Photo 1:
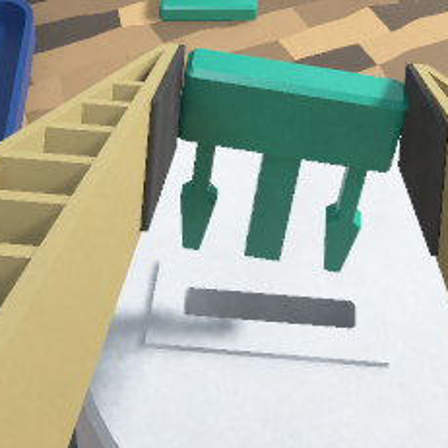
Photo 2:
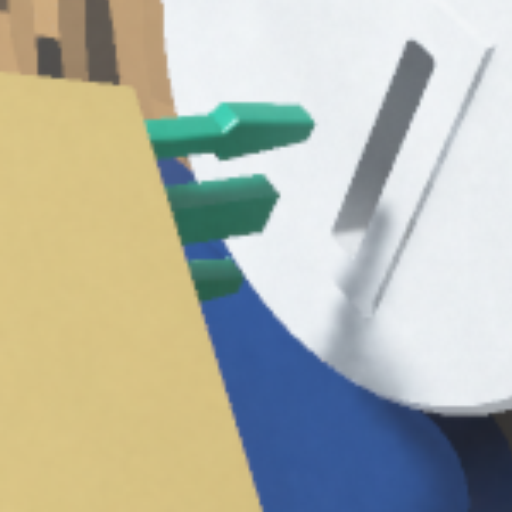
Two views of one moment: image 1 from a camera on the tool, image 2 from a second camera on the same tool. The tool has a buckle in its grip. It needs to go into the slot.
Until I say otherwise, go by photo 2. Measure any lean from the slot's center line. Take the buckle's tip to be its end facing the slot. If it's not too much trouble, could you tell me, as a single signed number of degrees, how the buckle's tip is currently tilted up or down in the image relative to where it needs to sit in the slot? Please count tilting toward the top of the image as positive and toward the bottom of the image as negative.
-5°
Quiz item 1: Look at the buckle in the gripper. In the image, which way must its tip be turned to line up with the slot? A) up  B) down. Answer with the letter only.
A
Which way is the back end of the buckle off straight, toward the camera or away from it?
Toward the camera, by 2°.
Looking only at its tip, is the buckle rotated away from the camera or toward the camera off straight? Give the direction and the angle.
Away from the camera, 2°
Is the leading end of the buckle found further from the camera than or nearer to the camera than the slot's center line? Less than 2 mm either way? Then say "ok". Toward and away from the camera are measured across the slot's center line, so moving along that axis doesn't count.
ok
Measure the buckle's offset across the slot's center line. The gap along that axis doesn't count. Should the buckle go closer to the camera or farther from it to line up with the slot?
Closer
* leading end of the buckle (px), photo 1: [262, 250]
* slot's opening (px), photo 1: [269, 307]
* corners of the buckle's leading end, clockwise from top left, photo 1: [185, 228], [340, 253], [341, 273], [181, 247]
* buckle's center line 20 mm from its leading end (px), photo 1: [277, 174]
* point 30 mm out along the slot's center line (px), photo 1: [280, 206]
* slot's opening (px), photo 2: [379, 153]
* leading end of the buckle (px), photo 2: [266, 202]
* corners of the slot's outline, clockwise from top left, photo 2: [409, 34], [437, 60], [353, 260], [329, 234]
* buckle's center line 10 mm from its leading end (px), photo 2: [202, 212]
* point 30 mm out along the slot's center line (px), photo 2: [196, 198]
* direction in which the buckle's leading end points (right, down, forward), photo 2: [0.90, -0.13, 0.42]
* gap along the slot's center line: 19.2 mm
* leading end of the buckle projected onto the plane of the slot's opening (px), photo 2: [379, 174]
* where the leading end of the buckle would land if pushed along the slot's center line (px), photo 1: [256, 313]
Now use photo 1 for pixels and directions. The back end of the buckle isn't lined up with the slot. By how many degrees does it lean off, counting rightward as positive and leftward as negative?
+4°
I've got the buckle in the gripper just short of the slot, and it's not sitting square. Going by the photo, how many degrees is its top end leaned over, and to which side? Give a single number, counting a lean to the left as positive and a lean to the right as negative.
-4°
